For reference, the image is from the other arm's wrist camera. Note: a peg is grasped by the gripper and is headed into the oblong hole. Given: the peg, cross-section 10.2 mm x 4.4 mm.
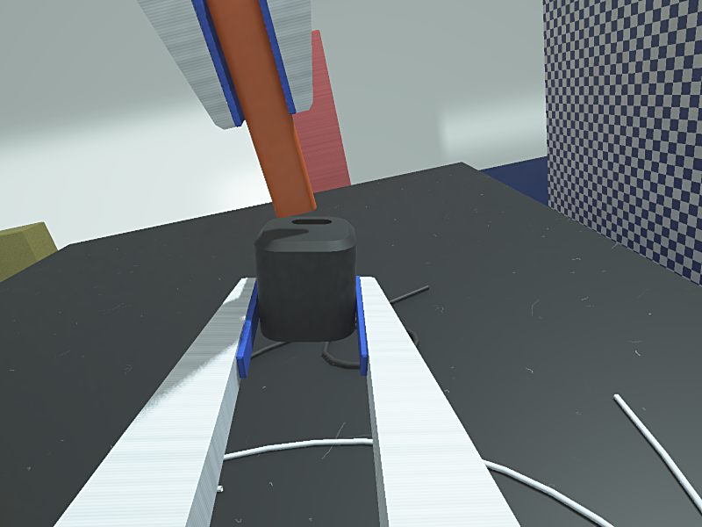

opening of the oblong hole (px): (311, 221)
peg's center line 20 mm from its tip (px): (272, 130)
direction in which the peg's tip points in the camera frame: [0.20, 0.83, 0.52]
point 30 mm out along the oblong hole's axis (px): (309, 102)
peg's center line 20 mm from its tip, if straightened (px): (293, 126)
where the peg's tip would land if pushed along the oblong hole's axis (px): (297, 229)
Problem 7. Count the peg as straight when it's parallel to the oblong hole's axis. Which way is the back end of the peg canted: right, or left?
It's canted left.
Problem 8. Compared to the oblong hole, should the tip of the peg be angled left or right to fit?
Left.
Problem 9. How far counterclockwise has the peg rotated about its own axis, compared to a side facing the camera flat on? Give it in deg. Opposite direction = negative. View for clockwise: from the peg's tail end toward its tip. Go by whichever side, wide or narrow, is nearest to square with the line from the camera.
-8
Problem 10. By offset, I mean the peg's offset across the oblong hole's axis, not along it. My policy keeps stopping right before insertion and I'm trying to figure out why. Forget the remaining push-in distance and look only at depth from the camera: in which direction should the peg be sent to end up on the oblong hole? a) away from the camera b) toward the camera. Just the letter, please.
a
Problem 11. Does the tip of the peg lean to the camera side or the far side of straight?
It leans to the far side, by 10°.
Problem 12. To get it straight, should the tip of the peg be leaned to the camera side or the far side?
Lean it 10° to the camera side.
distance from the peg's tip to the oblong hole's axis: 0.008 m
